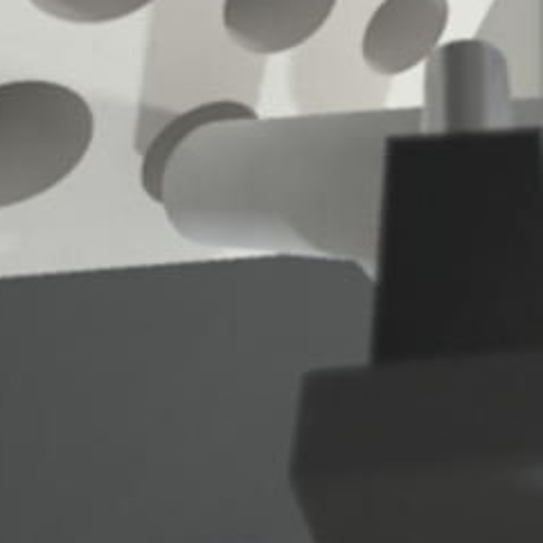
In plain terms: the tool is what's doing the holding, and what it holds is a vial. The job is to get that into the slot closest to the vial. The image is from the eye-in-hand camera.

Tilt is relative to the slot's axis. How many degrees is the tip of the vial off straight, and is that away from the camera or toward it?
26.3°, away from the camera
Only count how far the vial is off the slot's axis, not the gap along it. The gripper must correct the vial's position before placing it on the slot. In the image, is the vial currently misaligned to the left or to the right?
To the left
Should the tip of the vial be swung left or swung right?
It should be swung right.
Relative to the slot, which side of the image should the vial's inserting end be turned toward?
Right
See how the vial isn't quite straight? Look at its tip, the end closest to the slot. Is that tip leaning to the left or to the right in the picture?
Left
